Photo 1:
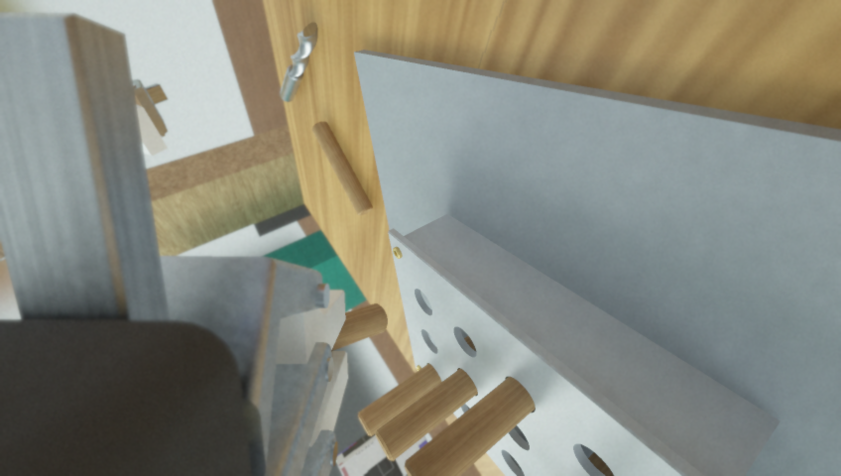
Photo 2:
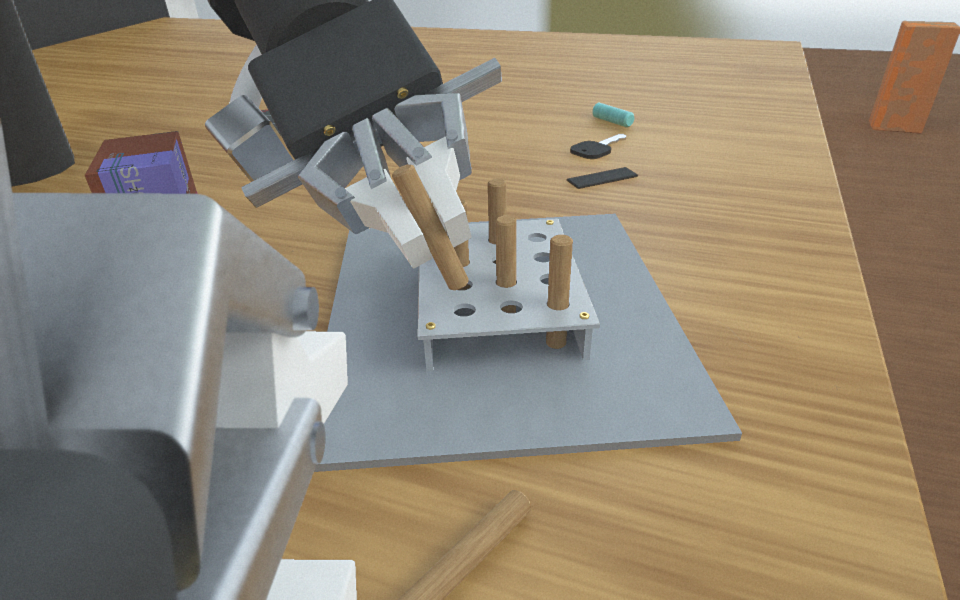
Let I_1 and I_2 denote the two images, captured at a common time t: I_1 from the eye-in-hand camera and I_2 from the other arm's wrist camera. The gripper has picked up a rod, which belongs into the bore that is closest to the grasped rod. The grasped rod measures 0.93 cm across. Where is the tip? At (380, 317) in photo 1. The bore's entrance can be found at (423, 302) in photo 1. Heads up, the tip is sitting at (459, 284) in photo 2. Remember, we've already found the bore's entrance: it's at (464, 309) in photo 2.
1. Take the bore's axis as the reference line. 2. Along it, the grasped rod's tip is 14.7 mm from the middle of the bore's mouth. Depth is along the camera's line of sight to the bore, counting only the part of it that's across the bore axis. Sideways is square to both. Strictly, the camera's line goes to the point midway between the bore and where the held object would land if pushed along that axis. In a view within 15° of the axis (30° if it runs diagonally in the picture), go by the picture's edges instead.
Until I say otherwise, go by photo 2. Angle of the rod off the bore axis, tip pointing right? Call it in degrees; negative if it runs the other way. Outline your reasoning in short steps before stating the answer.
Tip at (459, 284)
50 mm back along its center line: (406, 179)
If it were straight, that would be at (453, 172)
The difference has a component of 46.9 px left
At about 2.65 px/mm, that's 46.9 / 2.65 = 17.7 mm
Its back end leans asin(17.7 / 50) = 21° that way, so its tip points right
So: 21

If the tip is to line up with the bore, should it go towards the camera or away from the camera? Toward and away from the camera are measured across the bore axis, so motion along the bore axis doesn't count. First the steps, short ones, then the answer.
Photo 2: tip at (459, 284), bore at (464, 309)
Photo 1: tip at (380, 317), bore at (423, 302)
Let g be the gap along the axis, d the offset away from photo 2's camera, and s the offset to the right in photo 2
s ≈ -1.6 mm
In photo 2 it looks 10.6 mm out along the axis: 0.82 g + 0.57 d = 10.6
In photo 1 it looks 13.9 mm out along the axis: 0.94 g - 0.21 d + 0.26 s = 13.9
Solving: g = 14.7 mm, d = -2.5 mm
So: away

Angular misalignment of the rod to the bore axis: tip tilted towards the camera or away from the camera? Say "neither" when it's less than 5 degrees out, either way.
neither
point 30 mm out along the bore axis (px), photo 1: (341, 352)
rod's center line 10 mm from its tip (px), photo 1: (352, 326)
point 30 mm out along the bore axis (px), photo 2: (461, 249)
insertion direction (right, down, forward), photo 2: [0.03, 0.82, 0.57]
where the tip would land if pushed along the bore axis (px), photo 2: (460, 313)
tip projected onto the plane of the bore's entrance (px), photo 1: (418, 294)

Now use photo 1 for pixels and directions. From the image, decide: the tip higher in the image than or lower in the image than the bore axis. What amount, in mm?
2.9 mm higher

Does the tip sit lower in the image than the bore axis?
no
